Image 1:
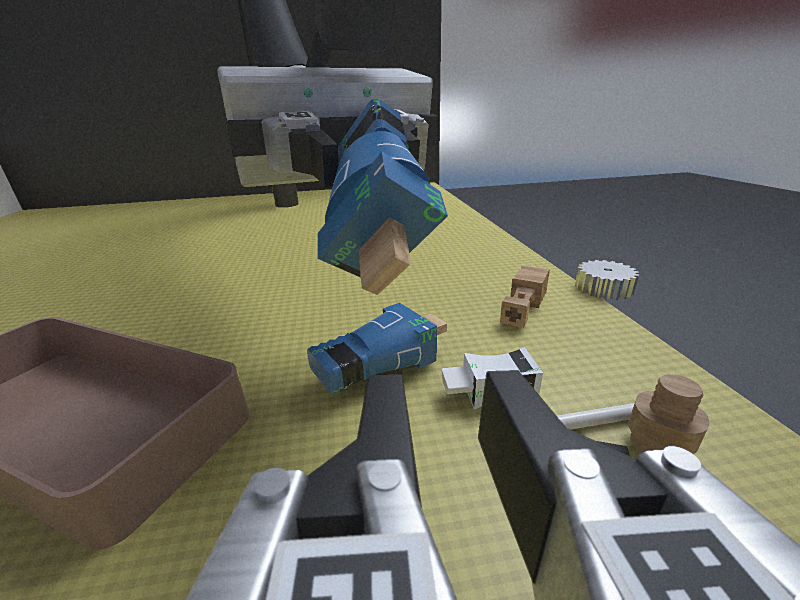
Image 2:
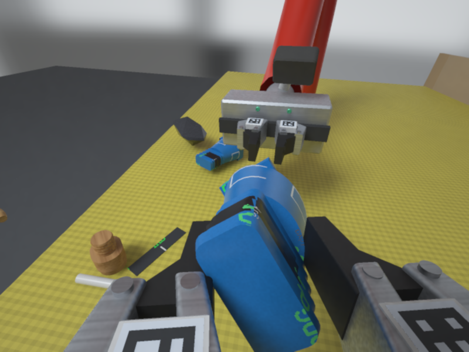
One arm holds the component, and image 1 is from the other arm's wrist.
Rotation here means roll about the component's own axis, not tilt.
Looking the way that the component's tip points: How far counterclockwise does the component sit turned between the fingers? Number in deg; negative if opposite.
31

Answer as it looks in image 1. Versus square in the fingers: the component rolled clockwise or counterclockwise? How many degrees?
31° clockwise

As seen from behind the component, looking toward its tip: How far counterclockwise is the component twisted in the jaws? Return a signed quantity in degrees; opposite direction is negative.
31

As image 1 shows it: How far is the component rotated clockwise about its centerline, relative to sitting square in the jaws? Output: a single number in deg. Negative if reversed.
31
